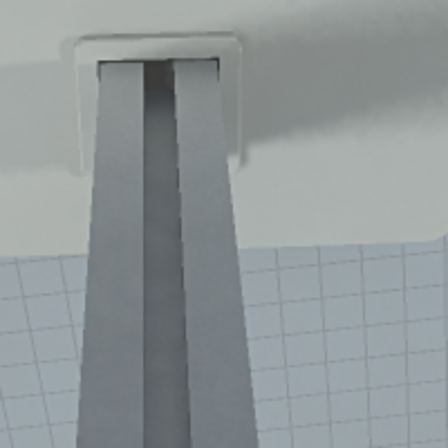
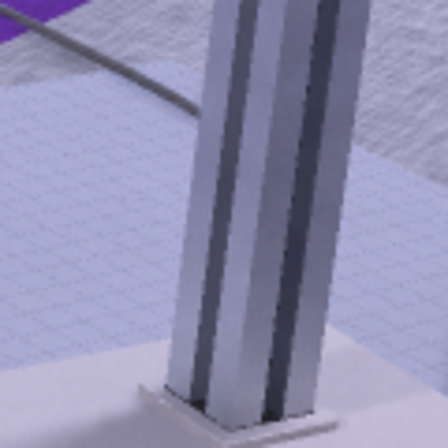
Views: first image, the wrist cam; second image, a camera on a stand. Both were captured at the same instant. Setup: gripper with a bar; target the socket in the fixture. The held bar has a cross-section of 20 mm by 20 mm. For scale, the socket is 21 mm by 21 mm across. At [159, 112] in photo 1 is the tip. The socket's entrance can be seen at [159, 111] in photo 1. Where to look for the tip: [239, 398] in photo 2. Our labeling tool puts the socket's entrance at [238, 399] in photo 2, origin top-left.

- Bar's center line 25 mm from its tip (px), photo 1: [161, 192]
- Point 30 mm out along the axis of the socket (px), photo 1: [162, 209]
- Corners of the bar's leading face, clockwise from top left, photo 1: [100, 63], [216, 60], [216, 158], [104, 162]
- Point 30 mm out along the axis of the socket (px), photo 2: [258, 253]
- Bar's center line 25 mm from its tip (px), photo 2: [255, 277]
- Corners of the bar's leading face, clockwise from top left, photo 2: [165, 386], [248, 369], [313, 411], [229, 429]
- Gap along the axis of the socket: 0 mm
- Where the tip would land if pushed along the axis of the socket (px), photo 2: [238, 399]
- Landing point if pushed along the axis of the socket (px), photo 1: [159, 111]
